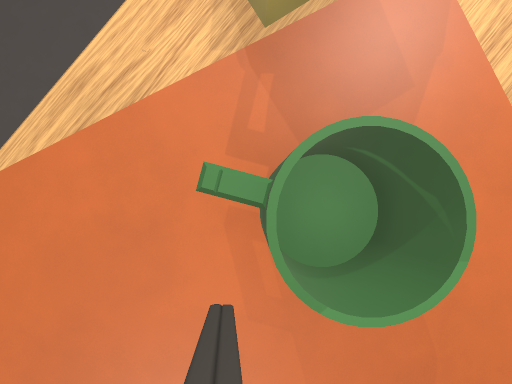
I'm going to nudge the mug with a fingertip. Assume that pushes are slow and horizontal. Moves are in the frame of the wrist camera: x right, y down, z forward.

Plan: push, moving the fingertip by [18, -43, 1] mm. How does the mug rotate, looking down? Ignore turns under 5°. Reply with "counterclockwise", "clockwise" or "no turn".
clockwise

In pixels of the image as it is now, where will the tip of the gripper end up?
[269, 204]

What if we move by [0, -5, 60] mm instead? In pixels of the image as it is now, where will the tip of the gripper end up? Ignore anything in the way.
[233, 268]

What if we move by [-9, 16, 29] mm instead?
[208, 326]
